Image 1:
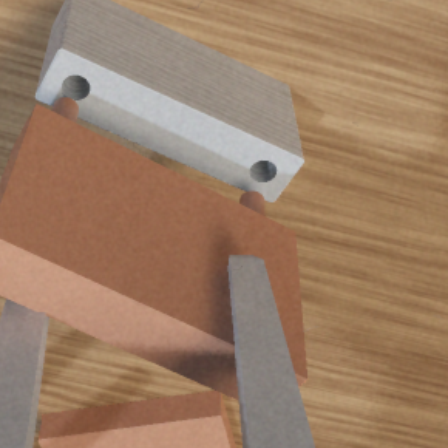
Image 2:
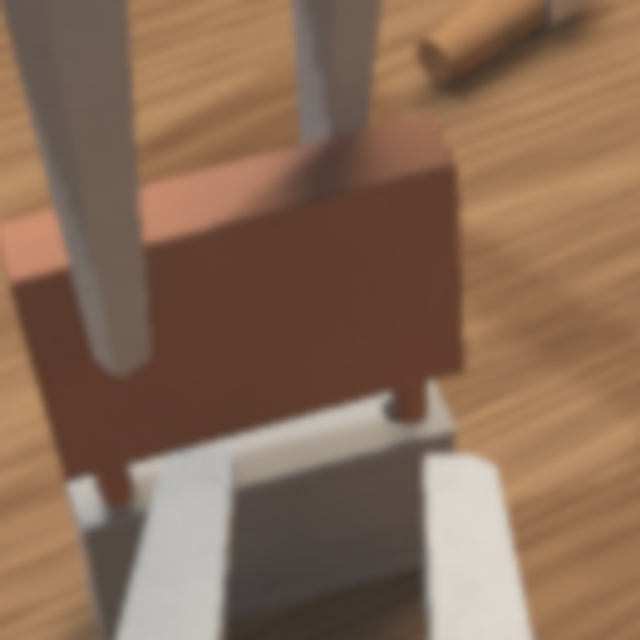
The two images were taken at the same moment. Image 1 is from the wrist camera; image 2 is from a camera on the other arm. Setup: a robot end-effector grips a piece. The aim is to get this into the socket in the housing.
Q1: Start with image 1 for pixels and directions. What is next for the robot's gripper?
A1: Tilt the piece's back end 3° right, pivoting on its leading end. Move the piece 2.2 mm right and 4.0 mm closer to the camera. Then push it straight in.
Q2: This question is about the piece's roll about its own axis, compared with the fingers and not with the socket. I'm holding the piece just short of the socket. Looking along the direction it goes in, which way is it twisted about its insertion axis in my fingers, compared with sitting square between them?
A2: Clockwise
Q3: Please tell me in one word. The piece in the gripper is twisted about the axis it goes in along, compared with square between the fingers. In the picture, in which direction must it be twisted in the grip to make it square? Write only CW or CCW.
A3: CCW
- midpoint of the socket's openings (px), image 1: [172, 130]
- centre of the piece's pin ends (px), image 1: [161, 154]
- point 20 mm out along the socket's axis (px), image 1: [171, 185]
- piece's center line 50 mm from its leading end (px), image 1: [141, 314]
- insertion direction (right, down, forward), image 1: [0.03, -0.58, 0.81]
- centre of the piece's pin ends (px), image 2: [265, 454]
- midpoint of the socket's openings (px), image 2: [259, 445]
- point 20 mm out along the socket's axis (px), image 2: [252, 356]
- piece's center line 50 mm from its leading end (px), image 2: [228, 216]
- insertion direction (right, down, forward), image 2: [0.02, 0.70, 0.72]
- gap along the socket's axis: 3.2 mm
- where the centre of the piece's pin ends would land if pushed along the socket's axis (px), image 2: [266, 468]
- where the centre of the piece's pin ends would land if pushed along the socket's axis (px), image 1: [161, 146]
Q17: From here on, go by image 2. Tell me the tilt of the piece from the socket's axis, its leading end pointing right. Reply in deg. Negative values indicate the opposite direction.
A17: +3
